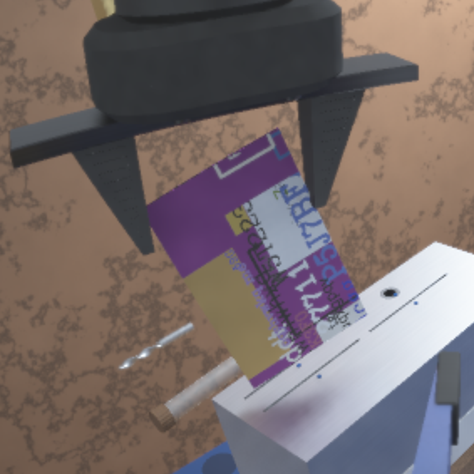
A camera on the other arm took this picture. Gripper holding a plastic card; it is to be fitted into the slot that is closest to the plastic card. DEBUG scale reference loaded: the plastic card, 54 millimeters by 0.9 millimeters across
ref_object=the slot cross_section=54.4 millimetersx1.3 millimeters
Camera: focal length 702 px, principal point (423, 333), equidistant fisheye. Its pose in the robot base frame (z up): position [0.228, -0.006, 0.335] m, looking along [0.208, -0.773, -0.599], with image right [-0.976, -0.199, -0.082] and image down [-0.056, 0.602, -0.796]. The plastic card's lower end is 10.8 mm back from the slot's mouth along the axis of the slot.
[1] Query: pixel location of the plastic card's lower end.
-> (310, 351)
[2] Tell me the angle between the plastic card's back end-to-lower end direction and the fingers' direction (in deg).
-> 19°
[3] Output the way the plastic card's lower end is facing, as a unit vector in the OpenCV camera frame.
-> [0.31, 0.73, 0.61]
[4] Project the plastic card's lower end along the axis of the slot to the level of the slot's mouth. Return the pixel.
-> (315, 372)
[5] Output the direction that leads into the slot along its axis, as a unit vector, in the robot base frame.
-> [0.00, 0.00, -1.00]
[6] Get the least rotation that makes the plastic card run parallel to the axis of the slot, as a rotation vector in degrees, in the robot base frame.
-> [6, -12, 0]
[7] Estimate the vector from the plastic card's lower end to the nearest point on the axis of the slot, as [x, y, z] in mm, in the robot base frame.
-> [0.5, 1.1, 0.0]
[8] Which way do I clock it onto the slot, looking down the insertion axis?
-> Counterclockwise
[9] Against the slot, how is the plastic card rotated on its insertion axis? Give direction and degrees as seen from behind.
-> Clockwise 20°
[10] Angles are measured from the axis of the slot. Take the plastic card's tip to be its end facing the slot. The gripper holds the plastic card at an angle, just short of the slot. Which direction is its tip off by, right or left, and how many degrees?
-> Right, 14 degrees
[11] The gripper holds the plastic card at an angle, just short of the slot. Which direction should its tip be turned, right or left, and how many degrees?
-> Left, 14 degrees
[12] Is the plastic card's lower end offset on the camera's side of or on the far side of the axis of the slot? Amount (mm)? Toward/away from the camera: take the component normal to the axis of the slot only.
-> Far side, 0.7 mm
